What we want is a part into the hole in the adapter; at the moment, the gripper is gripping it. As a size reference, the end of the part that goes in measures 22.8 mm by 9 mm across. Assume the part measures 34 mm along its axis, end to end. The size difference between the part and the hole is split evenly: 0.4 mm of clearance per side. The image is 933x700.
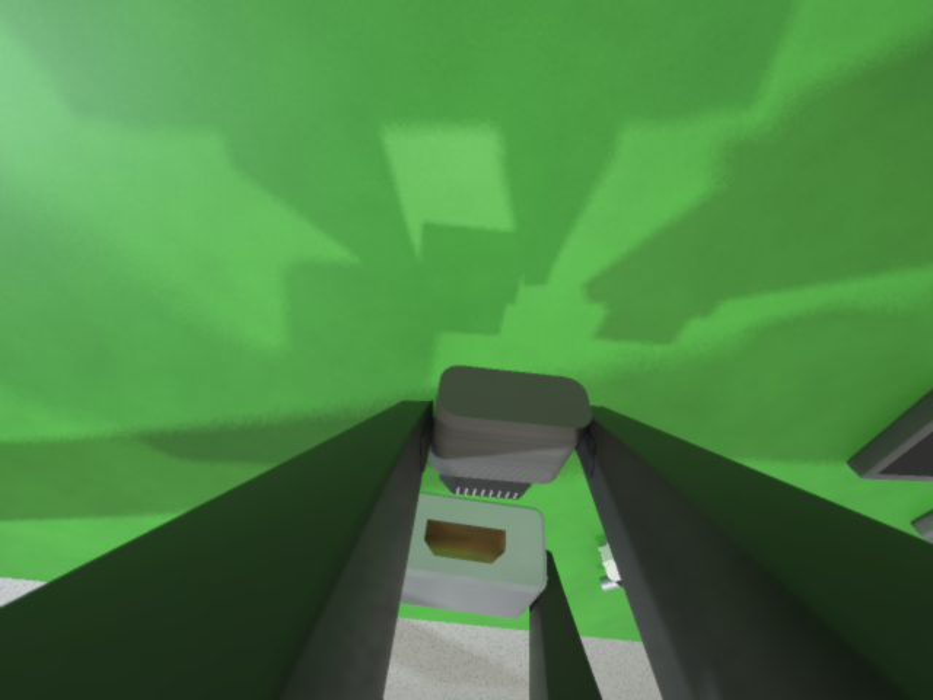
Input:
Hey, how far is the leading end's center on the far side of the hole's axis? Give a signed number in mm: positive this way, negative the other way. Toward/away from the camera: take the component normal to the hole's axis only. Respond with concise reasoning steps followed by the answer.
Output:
Leading end at (485, 479), hole at (464, 541)
Gap along the axis ≈ 28.6 mm
Pushed straight in, it lands at (472, 523)
Its miss has a component of 19.4 px farther from the camera
Scale that way ≈ 3.48 px/mm
Offset = 19.4 / 3.48 = 5.6 mm
So: 5.6

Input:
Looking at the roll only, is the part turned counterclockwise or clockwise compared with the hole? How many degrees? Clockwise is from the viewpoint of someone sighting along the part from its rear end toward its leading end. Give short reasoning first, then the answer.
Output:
Across its leading end, its midline runs from (439, 475) to (530, 483)
Matched to the hole, that would run from (439, 472) to (530, 486)
So it's rolled about 4° counterclockwise
So: 4 degrees counterclockwise
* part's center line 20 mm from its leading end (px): (500, 436)
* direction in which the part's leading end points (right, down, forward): [-0.13, 0.69, 0.71]
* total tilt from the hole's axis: 2 degrees
